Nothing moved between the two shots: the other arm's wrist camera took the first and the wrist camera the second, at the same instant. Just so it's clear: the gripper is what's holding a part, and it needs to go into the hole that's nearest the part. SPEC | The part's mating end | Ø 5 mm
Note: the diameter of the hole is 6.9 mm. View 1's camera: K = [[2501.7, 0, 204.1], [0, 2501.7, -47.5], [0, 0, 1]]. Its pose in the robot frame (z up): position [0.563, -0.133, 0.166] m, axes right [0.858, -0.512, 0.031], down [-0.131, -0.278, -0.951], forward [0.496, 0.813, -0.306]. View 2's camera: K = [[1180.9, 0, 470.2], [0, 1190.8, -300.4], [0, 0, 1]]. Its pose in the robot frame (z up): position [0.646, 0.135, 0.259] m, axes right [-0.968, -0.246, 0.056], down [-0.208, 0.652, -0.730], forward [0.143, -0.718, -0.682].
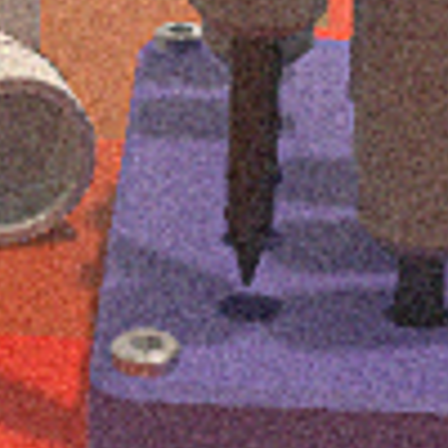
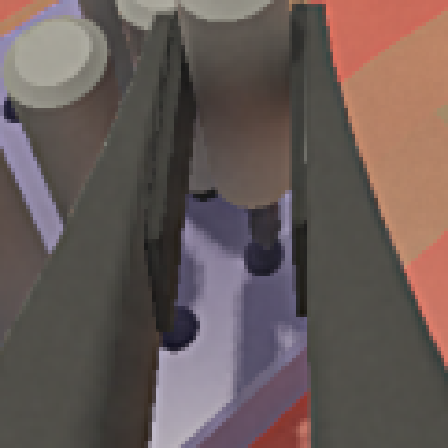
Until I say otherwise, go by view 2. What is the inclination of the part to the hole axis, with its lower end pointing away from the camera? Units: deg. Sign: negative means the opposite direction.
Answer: -0.1
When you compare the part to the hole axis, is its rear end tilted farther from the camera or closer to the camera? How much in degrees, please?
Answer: 0.1° farther
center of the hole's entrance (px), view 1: (250, 308)
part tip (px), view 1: (246, 285)
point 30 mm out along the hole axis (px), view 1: (262, 29)
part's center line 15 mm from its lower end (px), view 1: (252, 147)
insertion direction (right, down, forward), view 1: [-0.03, 0.95, 0.31]
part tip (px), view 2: (268, 248)
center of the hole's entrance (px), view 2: (264, 255)
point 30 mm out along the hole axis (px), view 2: (251, 173)
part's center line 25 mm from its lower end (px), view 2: (258, 178)
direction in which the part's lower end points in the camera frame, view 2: [-0.06, 0.73, 0.68]
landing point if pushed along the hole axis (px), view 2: (269, 255)
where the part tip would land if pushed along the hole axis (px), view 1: (245, 311)
